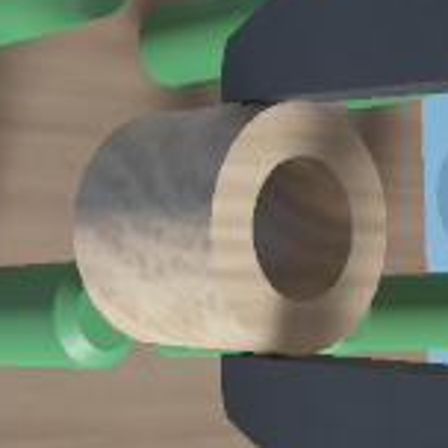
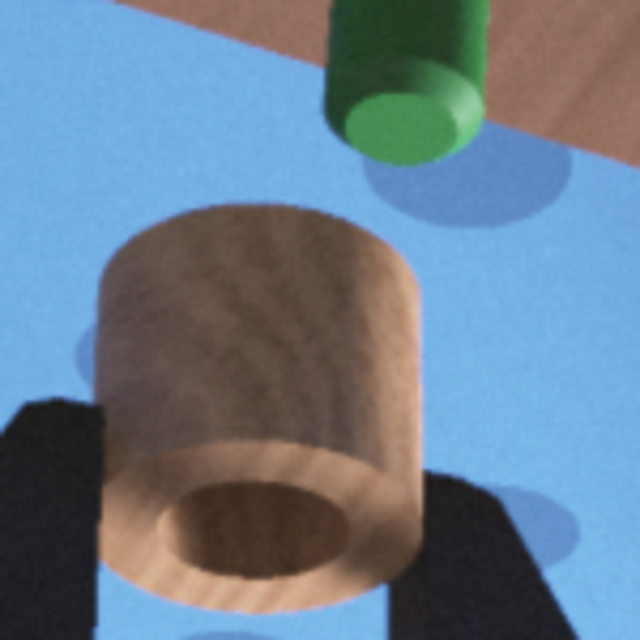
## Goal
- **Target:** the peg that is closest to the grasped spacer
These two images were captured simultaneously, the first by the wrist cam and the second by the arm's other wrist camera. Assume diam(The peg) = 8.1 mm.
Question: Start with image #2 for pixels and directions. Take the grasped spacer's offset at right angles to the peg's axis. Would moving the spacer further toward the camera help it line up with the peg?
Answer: Yes

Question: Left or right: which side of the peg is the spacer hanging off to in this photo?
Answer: left

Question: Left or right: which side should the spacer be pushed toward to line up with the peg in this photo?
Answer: right

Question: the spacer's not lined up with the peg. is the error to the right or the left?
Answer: to the left

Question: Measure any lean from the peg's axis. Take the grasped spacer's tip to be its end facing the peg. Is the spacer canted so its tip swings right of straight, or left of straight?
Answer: Left

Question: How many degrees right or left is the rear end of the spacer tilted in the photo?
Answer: 3° right.
